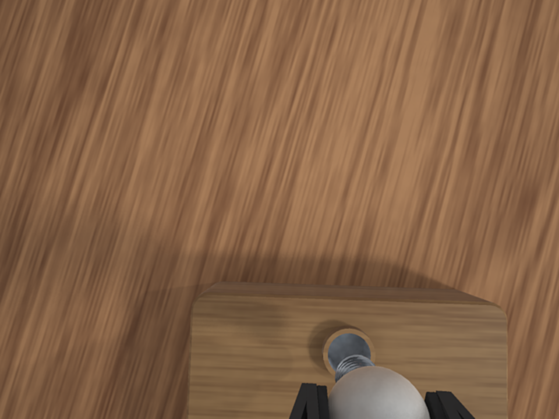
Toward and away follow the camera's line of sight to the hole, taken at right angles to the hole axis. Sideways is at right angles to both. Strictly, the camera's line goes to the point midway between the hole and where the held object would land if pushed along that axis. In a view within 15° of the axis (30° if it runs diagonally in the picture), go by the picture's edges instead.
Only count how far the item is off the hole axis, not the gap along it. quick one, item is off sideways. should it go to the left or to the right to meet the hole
to the right
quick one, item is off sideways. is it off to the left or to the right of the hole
to the left
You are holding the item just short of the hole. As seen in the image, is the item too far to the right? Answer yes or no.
No
